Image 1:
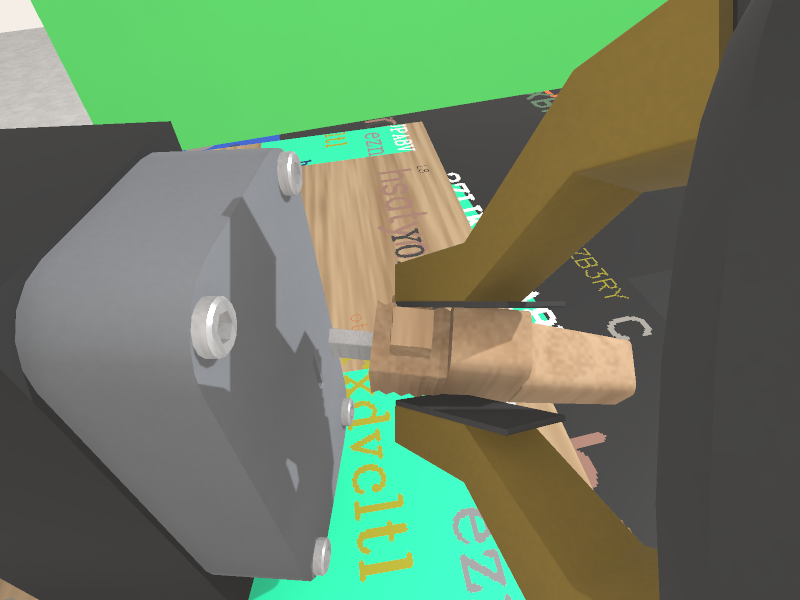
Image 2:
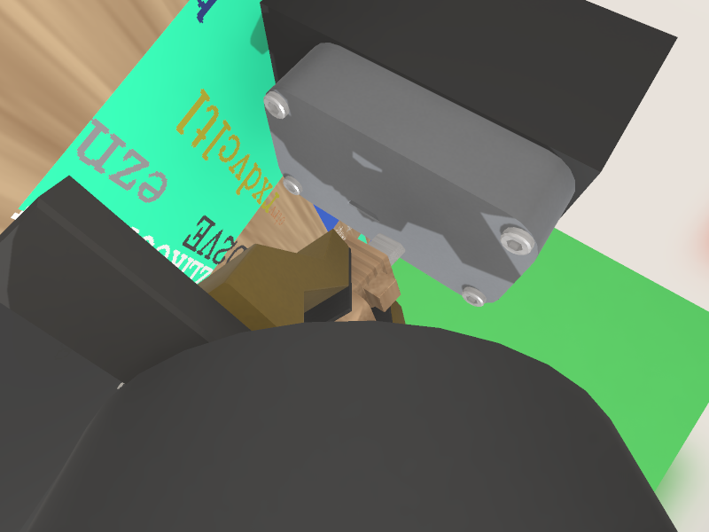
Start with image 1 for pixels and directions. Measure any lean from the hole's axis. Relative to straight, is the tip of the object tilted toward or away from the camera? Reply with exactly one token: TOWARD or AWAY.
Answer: TOWARD

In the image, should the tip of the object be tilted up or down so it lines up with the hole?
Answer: down

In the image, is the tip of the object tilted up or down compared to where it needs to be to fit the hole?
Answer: up

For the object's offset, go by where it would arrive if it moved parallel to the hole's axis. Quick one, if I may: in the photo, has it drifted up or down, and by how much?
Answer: Up, 5 mm

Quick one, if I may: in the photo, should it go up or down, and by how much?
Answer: Down, 5 mm

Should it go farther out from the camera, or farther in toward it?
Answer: Farther out from the camera, 12 mm.
